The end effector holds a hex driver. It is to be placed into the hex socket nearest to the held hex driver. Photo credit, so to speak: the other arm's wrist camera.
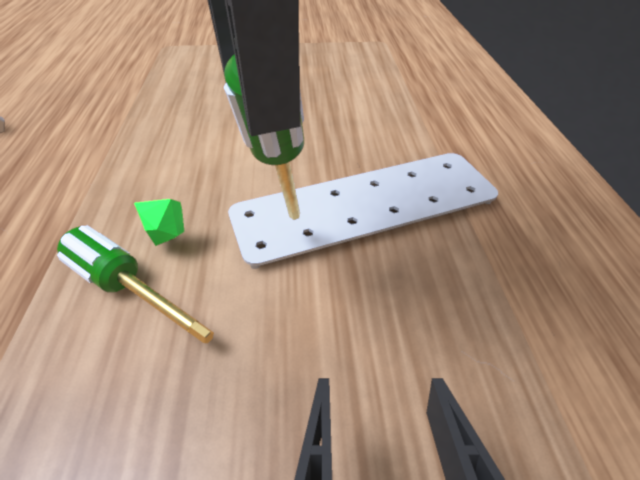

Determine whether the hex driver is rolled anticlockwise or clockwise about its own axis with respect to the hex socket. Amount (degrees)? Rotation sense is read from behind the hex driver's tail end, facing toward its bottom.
Unclear from this view: somewhere between 15° clockwise and 14° anticlockwise. I'd look again from closer, or from another side.

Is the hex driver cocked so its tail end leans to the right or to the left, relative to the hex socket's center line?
left

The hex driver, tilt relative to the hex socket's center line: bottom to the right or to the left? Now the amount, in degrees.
right, 4°

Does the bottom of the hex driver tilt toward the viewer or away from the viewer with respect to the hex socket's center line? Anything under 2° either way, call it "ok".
away

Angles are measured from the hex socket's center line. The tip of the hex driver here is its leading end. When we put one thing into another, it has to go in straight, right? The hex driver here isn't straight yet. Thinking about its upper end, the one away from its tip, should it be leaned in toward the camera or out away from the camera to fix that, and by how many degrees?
Out away from the camera, 20 degrees.

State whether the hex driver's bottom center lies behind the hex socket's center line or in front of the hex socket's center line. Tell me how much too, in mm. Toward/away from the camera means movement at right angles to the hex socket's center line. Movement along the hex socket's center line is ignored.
in front, 3.7 mm
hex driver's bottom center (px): (294, 215)
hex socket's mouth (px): (308, 232)
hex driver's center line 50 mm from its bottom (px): (282, 162)
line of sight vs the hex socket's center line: 44°
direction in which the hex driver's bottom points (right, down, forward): [0.05, 0.39, 0.92]
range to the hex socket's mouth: 23.0 cm
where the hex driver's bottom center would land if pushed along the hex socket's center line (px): (296, 237)
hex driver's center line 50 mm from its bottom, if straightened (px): (290, 133)
